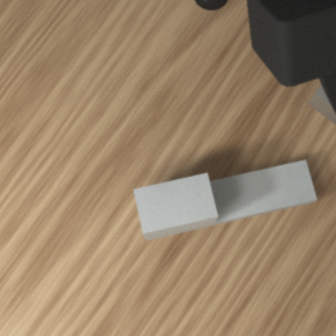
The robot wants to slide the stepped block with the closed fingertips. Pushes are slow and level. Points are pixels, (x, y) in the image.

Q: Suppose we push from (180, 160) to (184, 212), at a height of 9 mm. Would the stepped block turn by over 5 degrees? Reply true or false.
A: true
